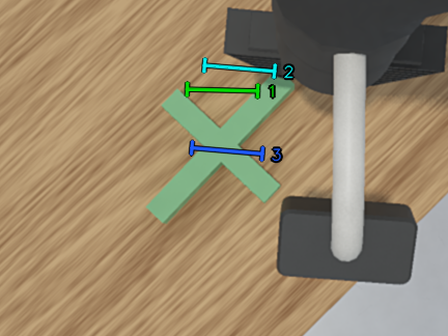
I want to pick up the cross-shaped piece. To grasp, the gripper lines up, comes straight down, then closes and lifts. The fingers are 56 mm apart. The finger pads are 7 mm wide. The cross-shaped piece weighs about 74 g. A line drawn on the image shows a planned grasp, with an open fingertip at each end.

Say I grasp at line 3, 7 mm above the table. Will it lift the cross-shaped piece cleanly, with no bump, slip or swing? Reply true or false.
true
